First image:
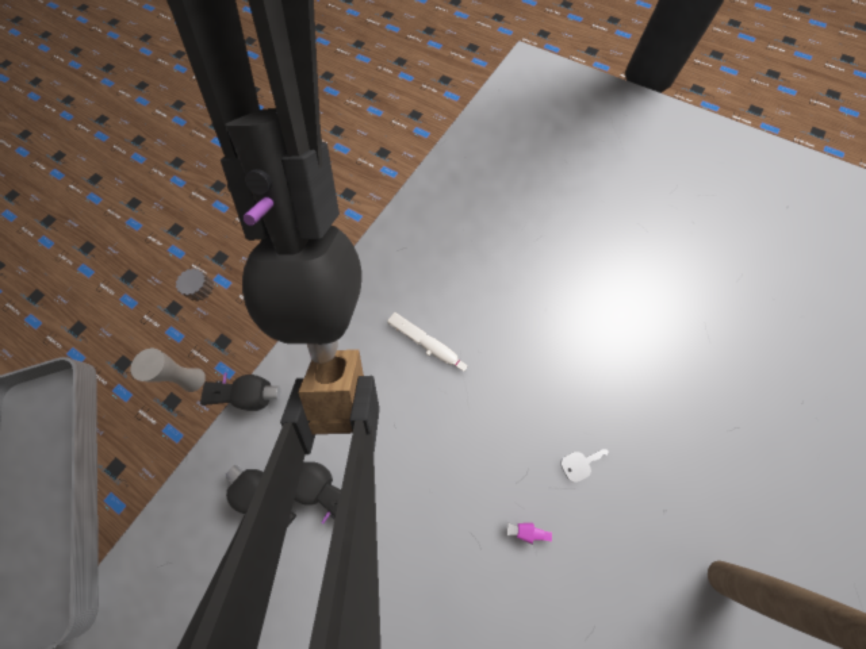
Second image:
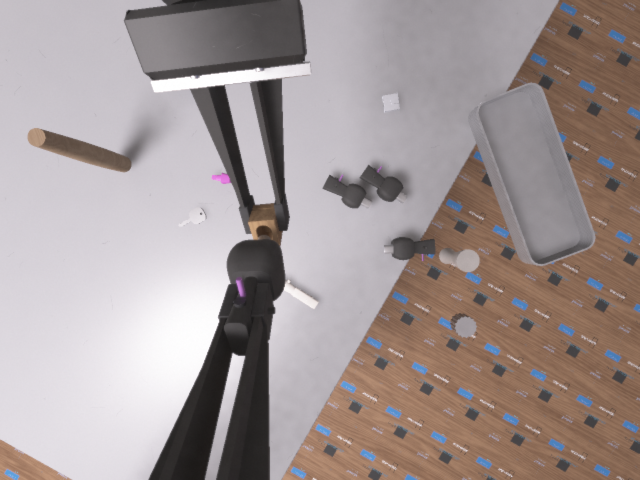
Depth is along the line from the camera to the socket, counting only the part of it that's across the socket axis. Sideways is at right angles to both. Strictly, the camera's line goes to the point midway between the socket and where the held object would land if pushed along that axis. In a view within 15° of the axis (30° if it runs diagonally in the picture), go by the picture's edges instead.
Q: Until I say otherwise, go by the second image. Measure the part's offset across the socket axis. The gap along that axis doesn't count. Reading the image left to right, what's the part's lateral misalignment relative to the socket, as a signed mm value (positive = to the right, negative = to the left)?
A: +1.5 mm

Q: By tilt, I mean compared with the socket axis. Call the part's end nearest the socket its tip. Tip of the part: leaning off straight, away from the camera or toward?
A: Away

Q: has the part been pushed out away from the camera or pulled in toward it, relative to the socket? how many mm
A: pushed out away from the camera, 1.2 mm

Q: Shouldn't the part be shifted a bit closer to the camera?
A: Yes

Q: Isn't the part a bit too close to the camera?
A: No
